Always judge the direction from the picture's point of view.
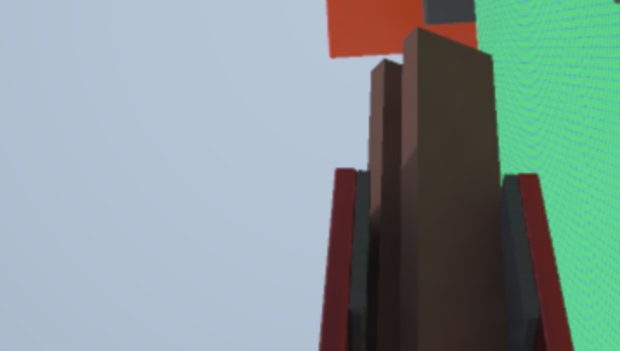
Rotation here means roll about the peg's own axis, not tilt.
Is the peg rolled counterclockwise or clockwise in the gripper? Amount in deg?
30° clockwise
